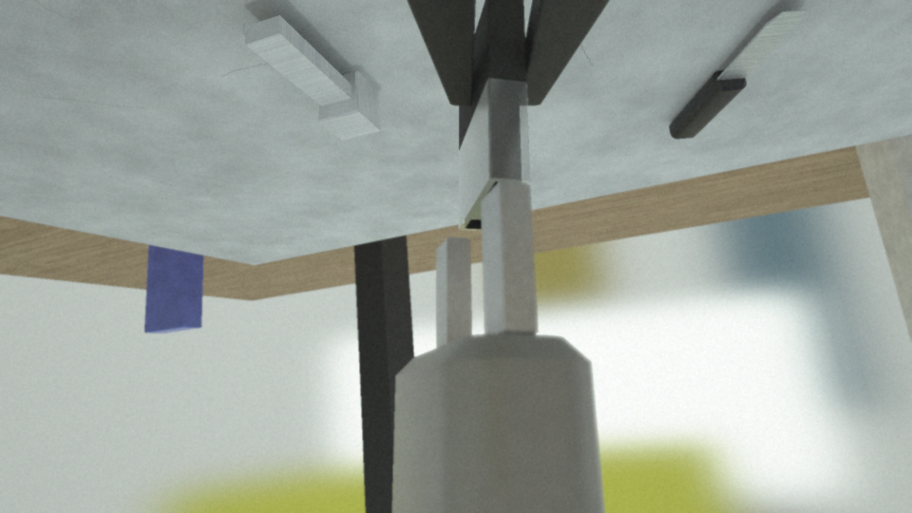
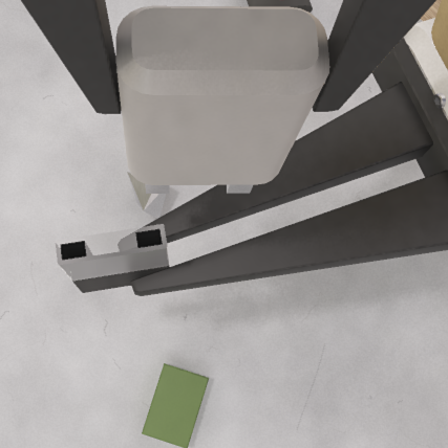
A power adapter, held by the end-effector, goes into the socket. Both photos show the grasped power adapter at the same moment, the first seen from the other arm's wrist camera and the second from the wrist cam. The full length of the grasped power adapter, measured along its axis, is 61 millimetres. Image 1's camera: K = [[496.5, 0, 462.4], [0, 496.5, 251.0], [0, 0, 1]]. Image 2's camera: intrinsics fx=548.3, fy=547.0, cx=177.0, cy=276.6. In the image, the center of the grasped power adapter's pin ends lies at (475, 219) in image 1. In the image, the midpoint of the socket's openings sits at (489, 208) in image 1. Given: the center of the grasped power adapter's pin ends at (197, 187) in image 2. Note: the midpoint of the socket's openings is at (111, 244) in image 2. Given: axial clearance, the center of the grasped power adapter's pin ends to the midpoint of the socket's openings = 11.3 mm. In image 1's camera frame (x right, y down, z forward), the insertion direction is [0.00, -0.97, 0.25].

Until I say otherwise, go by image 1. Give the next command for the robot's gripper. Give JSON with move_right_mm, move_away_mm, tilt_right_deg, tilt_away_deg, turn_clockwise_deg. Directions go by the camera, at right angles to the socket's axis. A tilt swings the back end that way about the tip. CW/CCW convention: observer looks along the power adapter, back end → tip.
{"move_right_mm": 2.5, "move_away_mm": 27.7, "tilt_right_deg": -1, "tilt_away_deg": 3, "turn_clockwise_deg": -8}

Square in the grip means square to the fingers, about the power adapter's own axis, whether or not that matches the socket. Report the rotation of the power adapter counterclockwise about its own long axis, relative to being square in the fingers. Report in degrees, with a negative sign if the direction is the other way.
1

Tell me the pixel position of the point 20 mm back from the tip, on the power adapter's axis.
(478, 360)

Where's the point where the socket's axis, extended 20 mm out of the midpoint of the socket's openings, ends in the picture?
(490, 306)

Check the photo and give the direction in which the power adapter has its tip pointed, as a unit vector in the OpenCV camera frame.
[-0.01, -0.96, 0.29]

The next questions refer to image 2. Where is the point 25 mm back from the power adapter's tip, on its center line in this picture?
(205, 143)

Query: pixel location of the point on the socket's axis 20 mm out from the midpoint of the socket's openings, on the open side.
(101, 220)

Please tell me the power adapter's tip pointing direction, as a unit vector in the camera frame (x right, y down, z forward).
[-0.04, 0.24, 0.97]

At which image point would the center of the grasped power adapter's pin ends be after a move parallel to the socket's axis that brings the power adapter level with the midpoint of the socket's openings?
(196, 202)

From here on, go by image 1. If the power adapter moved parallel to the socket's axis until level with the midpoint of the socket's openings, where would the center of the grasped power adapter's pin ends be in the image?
(474, 148)
